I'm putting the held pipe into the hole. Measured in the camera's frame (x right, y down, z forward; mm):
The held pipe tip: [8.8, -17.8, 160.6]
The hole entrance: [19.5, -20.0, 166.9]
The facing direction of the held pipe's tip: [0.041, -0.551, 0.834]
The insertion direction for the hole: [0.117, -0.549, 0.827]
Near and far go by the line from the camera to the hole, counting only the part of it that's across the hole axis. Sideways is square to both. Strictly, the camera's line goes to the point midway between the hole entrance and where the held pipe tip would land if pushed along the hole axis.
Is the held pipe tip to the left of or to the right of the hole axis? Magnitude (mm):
Left, 10 mm

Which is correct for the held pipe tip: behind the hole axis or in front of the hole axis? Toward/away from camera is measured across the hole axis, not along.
In front

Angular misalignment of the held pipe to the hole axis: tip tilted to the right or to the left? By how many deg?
Left, 4.3 degrees
